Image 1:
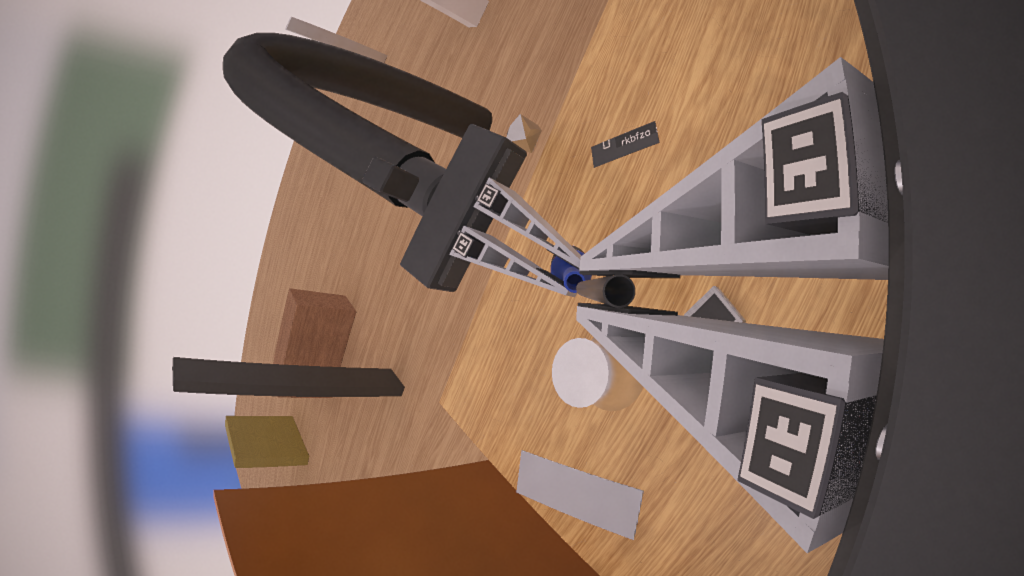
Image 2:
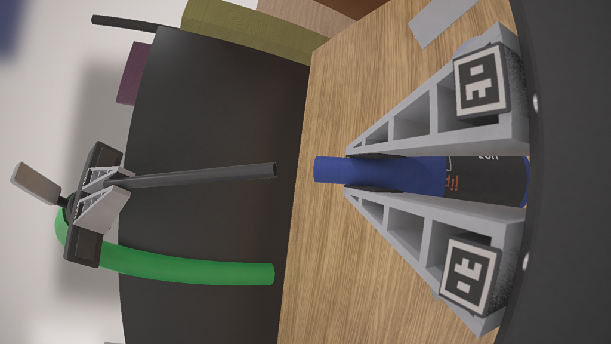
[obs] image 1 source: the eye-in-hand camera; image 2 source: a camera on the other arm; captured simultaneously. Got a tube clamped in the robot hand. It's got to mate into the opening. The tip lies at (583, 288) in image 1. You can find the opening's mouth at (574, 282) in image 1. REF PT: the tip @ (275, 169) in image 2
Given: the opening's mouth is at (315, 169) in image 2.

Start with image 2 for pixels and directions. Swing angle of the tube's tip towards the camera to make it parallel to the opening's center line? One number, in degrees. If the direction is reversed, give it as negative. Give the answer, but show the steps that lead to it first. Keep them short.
Tip at (275, 169)
50 mm back along its center line: (205, 175)
If it were straight, that would be at (208, 165)
The difference has a component of 2.9 px closer to the camera
At about 0.81 px/mm, that's 2.9 / 0.81 = 3.6 mm
Its rear end leans asin(3.6 / 50) = 4° that way, so its tip points farther from the camera
So: +4

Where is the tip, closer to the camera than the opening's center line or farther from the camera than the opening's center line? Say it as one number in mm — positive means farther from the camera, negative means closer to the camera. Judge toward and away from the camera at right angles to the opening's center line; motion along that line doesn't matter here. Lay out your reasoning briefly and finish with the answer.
Tip at (275, 169), opening at (315, 169)
Gap along the axis ≈ 26.5 mm
Pushed straight in, it lands at (317, 172)
Its miss has a component of 1.4 px farther from the camera
Scale that way ≈ 0.33 px/mm
Offset = 1.4 / 0.33 = 4.2 mm
So: +4.2
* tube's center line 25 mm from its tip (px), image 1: (586, 288)
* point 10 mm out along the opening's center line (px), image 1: (575, 284)
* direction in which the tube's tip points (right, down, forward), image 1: [0.10, 0.00, 1.00]
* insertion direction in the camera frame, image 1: [0.10, -0.16, 0.98]
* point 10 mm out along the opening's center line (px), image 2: (299, 168)
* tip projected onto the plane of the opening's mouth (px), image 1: (581, 282)
